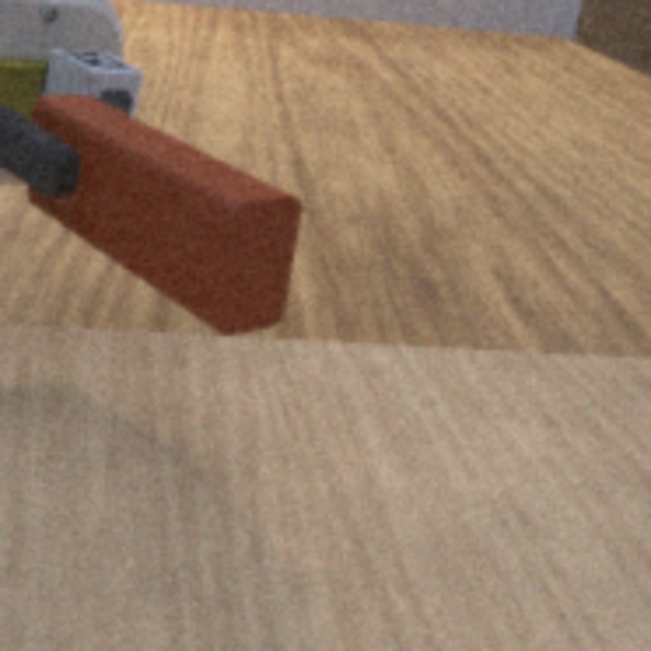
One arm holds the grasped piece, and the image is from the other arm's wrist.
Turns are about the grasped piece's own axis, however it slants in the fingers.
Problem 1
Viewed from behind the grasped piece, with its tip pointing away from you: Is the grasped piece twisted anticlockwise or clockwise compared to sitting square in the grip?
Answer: clockwise
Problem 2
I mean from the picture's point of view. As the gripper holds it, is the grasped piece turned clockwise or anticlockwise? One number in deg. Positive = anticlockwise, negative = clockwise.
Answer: +5.0
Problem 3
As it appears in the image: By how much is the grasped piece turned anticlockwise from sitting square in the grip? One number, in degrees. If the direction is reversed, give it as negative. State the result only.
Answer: +5.0
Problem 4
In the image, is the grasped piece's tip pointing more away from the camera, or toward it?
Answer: toward
